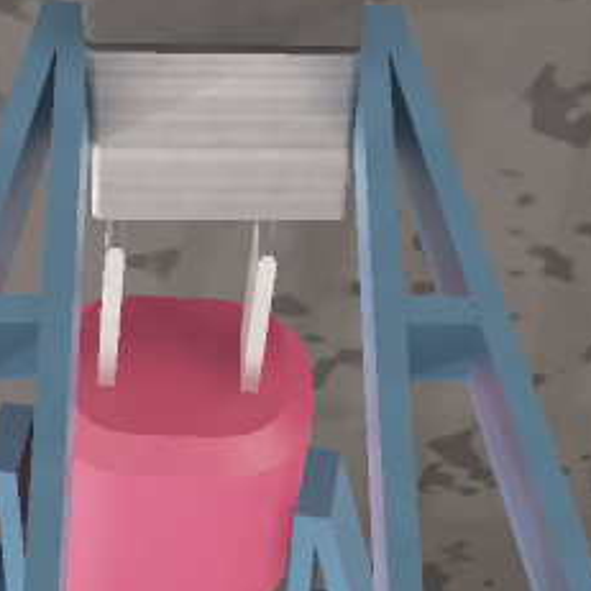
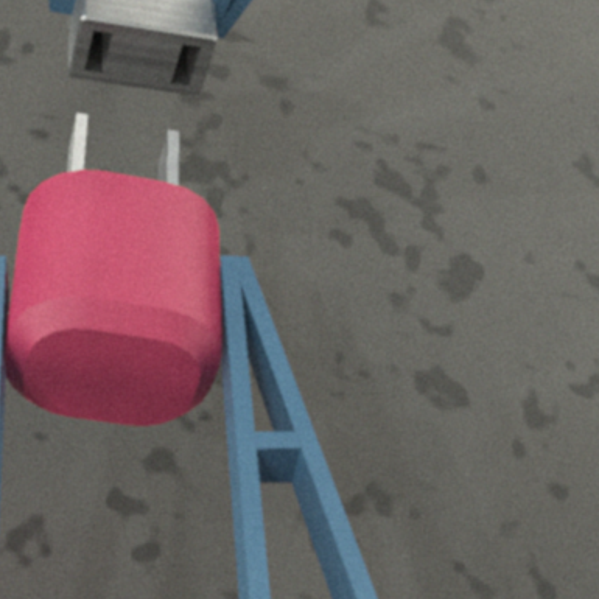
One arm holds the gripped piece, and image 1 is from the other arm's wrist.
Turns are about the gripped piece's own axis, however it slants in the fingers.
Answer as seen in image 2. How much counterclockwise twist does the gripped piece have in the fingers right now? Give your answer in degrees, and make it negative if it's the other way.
-10
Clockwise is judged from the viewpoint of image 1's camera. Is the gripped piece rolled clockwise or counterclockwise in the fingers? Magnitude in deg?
10° counterclockwise
